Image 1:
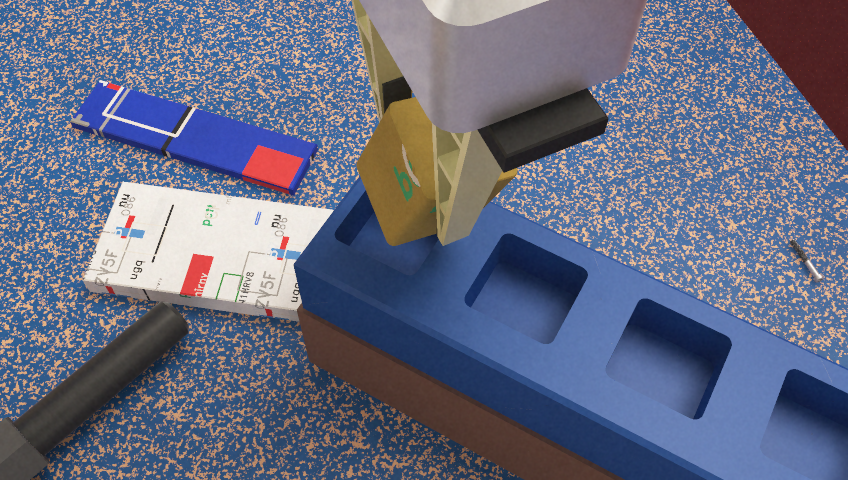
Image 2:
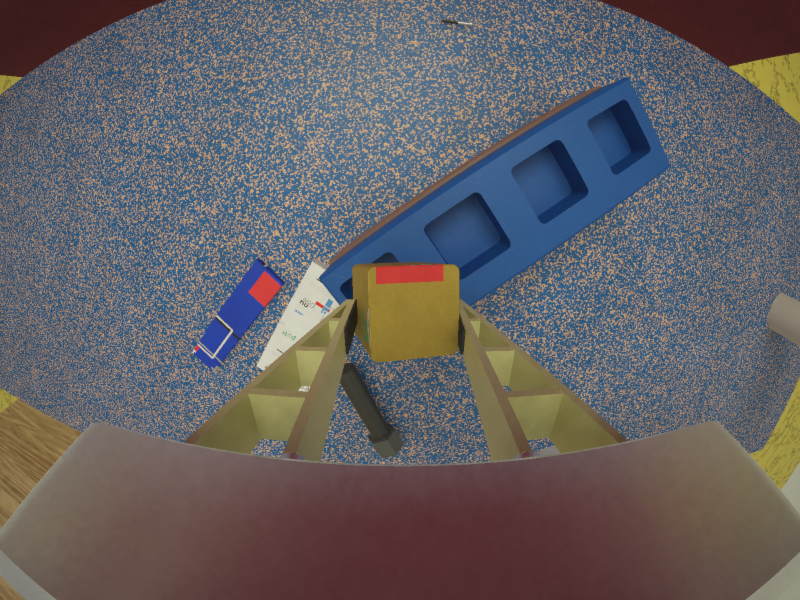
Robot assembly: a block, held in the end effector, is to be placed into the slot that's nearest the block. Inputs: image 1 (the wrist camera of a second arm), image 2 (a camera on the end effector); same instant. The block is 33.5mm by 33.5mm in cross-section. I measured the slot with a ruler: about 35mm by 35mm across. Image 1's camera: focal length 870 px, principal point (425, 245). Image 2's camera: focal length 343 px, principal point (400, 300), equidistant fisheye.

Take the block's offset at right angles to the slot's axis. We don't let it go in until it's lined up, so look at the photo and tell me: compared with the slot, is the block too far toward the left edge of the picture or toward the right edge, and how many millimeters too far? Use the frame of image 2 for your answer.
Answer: Toward the right edge, 3.3 mm
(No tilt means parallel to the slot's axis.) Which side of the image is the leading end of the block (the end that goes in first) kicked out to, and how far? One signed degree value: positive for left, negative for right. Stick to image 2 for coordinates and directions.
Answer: 14°
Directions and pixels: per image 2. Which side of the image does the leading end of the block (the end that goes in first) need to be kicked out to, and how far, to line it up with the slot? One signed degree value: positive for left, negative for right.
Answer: -14°
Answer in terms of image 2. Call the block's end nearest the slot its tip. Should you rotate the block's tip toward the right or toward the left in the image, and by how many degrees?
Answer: Toward the right, 14°
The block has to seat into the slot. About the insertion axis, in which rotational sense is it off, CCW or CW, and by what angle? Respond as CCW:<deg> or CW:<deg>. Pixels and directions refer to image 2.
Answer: CW:36
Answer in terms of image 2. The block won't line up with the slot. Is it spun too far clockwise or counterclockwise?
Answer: It's spun 36° too far clockwise.
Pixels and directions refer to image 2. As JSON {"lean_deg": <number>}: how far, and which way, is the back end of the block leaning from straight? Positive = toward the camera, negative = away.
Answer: {"lean_deg": 15}
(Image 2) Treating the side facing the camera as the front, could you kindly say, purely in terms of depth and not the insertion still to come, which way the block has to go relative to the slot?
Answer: Toward the back
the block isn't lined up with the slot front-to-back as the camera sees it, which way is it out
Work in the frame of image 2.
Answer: forward, toward the camera
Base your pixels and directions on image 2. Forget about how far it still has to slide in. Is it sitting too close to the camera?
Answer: Yes
